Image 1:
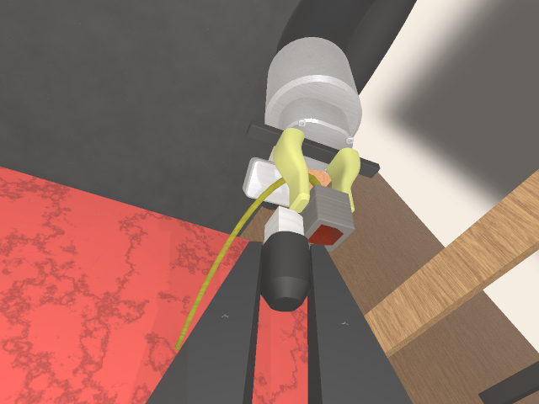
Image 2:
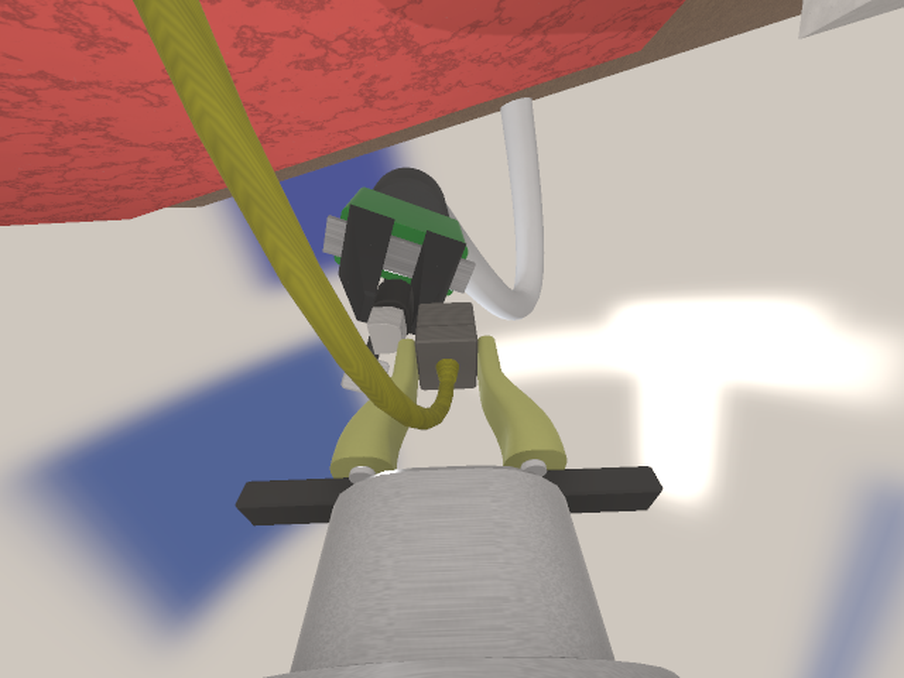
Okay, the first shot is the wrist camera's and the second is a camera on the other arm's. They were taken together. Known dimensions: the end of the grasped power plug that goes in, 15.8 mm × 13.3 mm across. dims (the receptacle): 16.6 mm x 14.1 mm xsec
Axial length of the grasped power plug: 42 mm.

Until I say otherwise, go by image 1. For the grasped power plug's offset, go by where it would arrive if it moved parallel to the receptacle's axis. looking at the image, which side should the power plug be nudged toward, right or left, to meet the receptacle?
right
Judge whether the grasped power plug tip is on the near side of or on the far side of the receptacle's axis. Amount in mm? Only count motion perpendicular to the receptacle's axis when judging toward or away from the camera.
near side, 18.1 mm
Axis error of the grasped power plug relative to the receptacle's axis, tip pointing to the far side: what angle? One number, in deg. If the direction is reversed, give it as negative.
1
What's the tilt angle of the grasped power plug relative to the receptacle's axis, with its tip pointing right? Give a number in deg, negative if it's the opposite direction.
-1
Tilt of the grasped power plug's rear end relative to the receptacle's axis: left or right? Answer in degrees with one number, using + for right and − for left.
1
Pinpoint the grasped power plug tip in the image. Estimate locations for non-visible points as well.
(284, 219)
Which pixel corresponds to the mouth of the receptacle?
(325, 236)
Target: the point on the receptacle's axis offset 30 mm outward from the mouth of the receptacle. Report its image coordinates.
(331, 292)
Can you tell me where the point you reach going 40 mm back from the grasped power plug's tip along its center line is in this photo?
(285, 301)
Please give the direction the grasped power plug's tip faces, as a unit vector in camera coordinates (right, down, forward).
[0.02, -0.74, 0.67]
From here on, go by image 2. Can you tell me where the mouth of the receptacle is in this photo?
(446, 327)
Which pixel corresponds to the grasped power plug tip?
(386, 339)
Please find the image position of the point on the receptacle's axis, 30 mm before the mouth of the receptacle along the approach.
(445, 290)
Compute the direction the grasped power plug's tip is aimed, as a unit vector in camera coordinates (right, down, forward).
[0.02, 0.60, -0.80]
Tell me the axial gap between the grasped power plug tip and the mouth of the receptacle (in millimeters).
1.8 mm
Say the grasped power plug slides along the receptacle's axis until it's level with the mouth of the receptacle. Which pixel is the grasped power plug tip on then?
(385, 342)
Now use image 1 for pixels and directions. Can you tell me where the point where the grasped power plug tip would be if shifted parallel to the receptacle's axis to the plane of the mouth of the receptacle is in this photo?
(284, 216)
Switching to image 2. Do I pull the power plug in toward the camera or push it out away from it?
Pull it in toward the camera, 11.1 mm.
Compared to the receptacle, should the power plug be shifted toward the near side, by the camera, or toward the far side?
Toward the near side, 11.1 mm.
